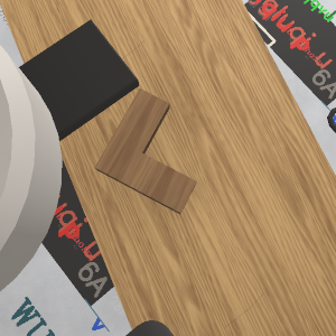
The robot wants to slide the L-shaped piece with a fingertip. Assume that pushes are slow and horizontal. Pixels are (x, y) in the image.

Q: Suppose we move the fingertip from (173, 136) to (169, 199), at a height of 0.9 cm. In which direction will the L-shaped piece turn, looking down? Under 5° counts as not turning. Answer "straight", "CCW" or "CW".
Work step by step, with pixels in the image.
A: In the image, it goes mostly down.
The center of mass is at (144, 155).
The push's line passes right of the center of mass.
Pushing down, right of the center of mass, turns it clockwise.
Answer: CW
